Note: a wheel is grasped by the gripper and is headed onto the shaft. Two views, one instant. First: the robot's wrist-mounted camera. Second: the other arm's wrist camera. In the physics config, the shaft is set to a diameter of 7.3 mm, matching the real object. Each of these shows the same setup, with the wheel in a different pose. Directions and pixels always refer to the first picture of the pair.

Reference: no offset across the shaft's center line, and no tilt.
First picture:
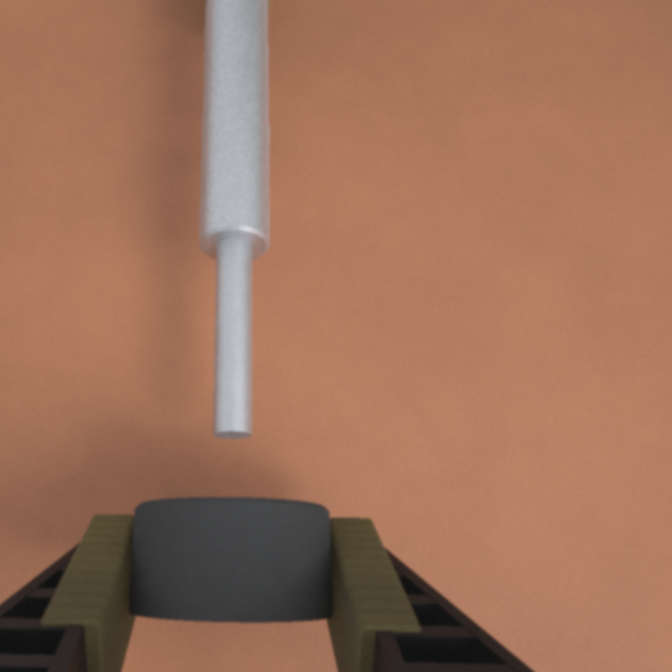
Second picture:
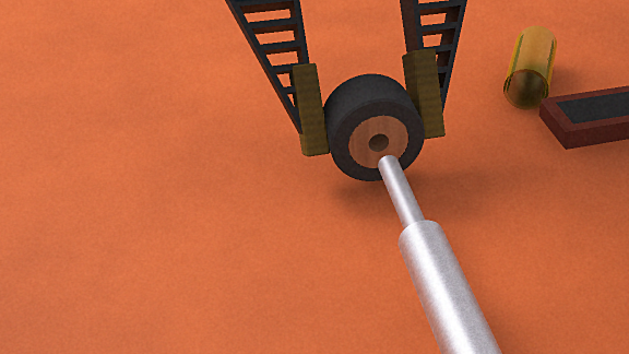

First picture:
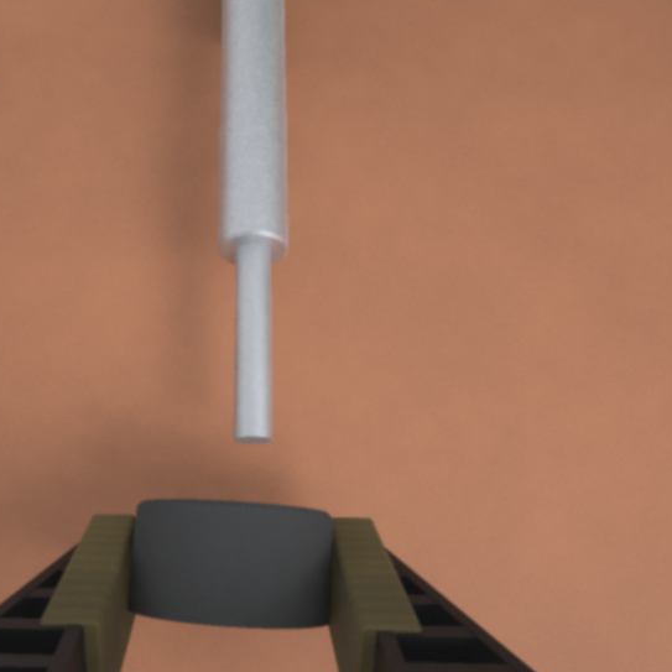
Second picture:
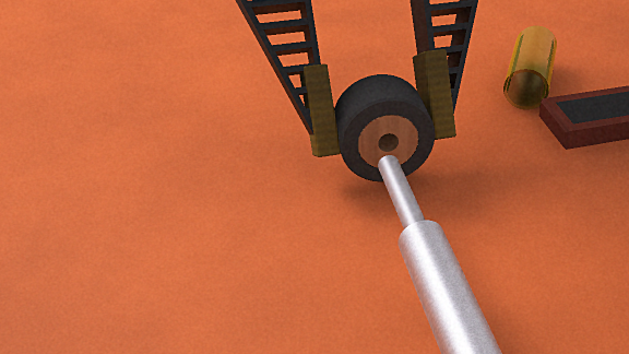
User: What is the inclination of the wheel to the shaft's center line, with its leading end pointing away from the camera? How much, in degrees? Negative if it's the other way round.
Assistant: -2
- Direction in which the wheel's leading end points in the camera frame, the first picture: [0.06, -0.97, 0.25]
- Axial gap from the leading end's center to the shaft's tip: 12.5 mm

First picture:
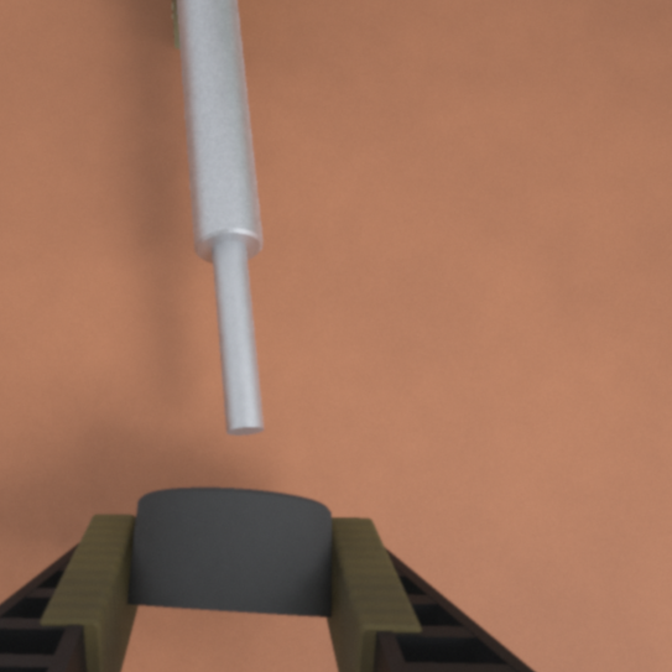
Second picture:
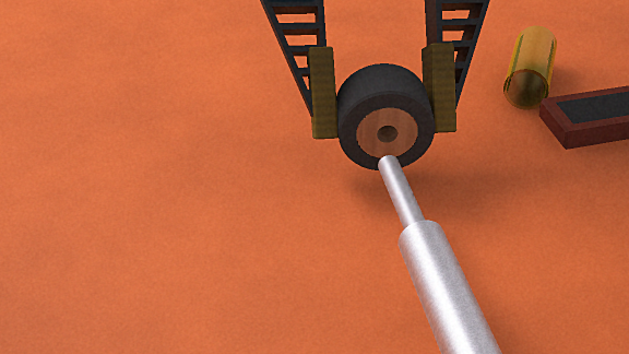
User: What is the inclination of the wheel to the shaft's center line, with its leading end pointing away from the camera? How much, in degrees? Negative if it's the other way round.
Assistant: 4
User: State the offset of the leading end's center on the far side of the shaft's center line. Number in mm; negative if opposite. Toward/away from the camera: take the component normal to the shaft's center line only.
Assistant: -2.8
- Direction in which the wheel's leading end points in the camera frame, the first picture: [0.06, -0.94, 0.33]
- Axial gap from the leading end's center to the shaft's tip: 14.2 mm

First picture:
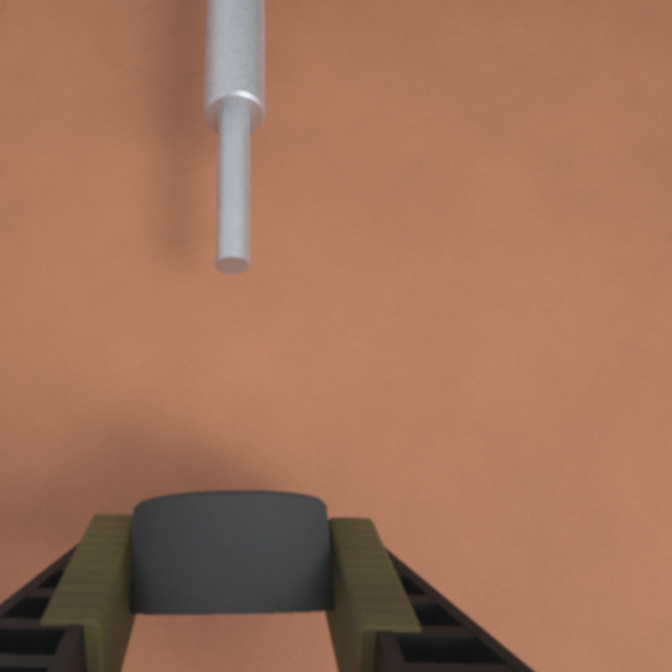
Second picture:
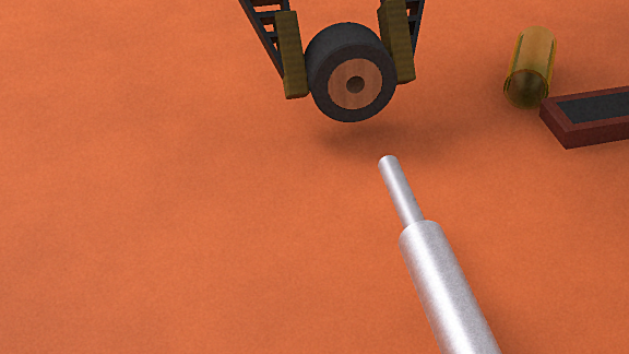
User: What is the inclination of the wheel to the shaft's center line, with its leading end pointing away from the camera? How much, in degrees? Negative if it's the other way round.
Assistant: 0
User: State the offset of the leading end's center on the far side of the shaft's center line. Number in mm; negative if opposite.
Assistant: -2.5
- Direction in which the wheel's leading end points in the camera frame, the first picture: [-0.02, -0.95, 0.32]
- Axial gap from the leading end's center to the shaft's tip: 51.2 mm
